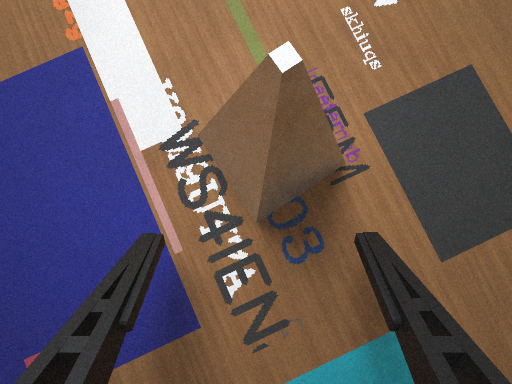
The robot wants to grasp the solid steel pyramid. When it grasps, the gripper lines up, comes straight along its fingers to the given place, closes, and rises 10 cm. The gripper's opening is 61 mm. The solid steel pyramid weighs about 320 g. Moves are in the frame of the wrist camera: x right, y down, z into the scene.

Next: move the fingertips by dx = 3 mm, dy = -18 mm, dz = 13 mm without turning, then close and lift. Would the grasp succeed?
No.

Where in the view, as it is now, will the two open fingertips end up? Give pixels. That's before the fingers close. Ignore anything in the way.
(184, 183) and (350, 182)

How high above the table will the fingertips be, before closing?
5 mm

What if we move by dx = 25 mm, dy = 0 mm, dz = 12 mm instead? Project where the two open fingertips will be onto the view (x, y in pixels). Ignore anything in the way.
(242, 233) and (412, 233)
